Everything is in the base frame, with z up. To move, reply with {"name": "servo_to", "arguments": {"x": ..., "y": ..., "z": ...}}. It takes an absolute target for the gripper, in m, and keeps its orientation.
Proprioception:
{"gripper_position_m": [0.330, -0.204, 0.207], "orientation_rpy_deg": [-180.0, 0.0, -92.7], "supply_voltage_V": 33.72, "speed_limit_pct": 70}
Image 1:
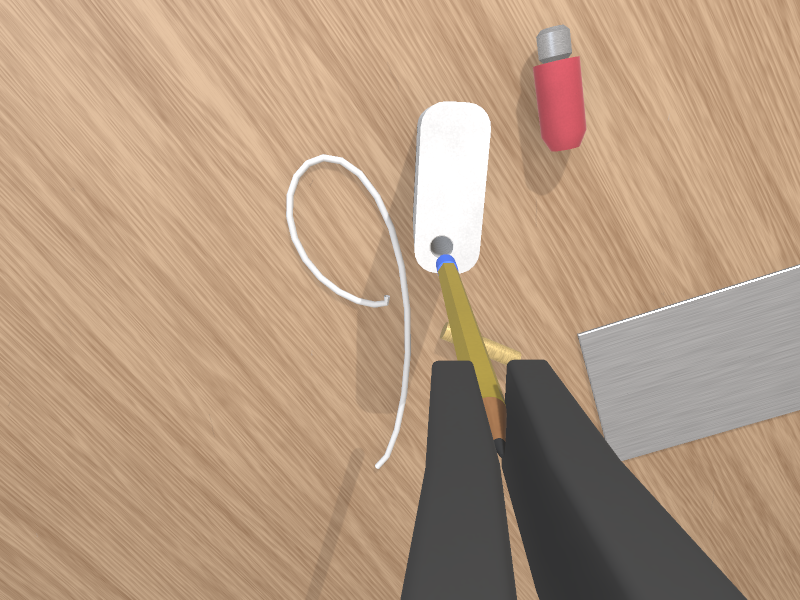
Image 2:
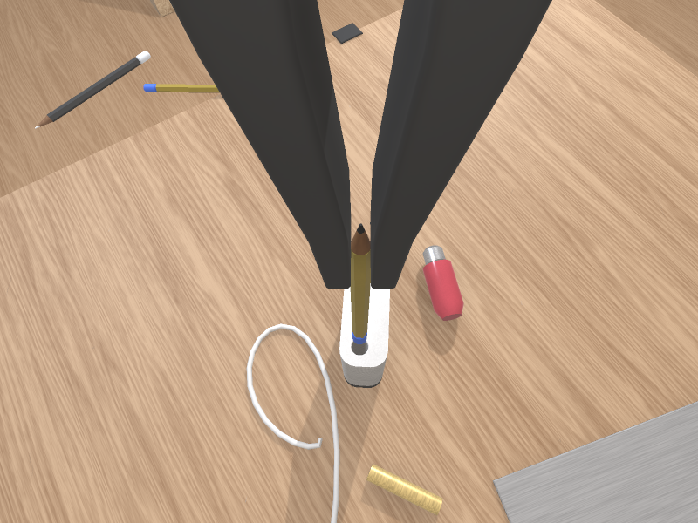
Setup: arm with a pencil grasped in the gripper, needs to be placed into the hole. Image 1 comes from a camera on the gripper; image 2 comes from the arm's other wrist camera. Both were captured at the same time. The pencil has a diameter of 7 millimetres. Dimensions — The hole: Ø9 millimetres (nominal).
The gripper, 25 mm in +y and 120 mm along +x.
{"name": "servo_to", "arguments": {"x": 0.450, "y": -0.179, "z": 0.207}}
